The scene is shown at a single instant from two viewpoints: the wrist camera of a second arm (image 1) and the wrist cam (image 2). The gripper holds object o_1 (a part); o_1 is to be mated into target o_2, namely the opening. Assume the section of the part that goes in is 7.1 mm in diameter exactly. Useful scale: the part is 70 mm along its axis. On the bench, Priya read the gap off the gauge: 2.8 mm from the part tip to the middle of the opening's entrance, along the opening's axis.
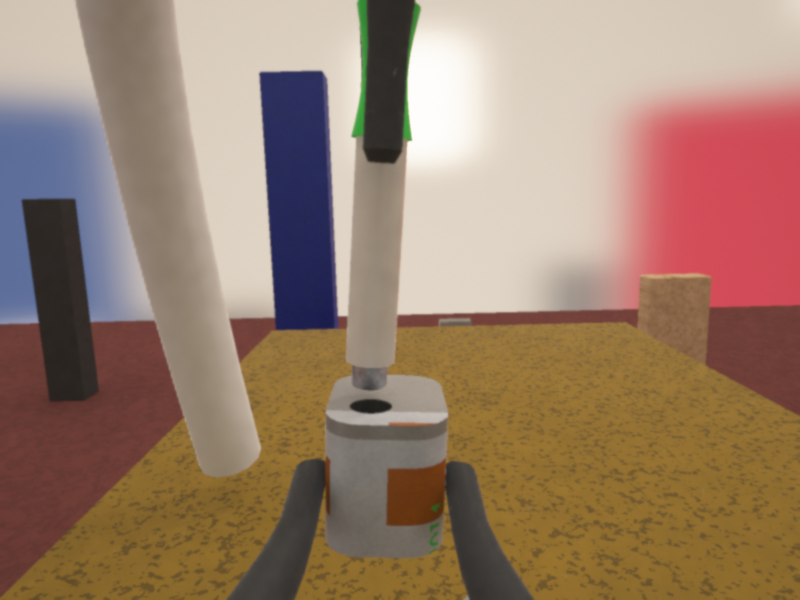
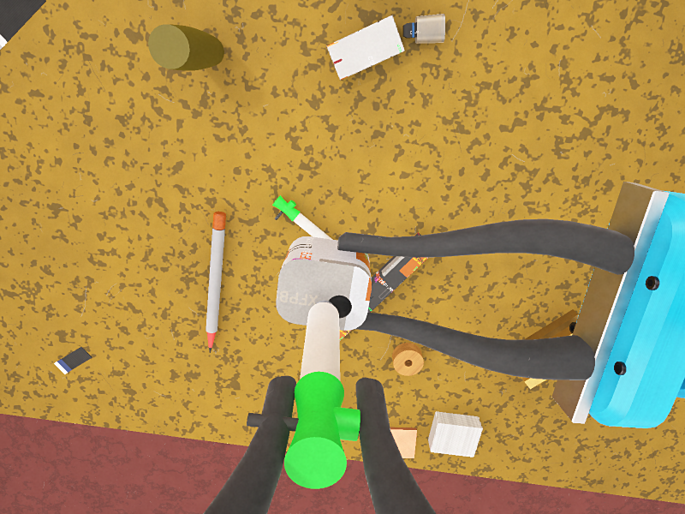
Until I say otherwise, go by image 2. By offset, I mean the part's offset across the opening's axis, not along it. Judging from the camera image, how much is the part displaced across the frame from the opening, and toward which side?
5 mm toward the left
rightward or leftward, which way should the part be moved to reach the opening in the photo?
rightward
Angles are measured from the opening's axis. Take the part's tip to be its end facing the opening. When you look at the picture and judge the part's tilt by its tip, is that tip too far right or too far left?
The tip is too far left.
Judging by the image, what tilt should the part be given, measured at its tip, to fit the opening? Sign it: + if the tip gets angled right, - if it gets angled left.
2°
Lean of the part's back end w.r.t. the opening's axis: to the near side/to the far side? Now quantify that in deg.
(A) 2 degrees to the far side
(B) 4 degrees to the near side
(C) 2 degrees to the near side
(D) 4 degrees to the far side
C
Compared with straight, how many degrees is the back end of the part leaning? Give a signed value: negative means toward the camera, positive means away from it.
-2°
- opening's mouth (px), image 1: [370, 406]
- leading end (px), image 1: [368, 384]
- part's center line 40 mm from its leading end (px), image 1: [379, 181]
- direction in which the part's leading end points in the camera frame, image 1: [-0.06, 0.98, 0.19]
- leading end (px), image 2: [323, 310]
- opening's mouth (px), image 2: [339, 306]
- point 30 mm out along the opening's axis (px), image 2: [336, 353]
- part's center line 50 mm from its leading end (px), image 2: [319, 399]
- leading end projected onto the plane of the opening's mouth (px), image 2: [324, 306]
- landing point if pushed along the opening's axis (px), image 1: [368, 397]
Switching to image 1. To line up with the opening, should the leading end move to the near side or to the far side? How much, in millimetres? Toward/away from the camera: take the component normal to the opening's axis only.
near side, 5 mm
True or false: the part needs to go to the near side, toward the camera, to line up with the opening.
True
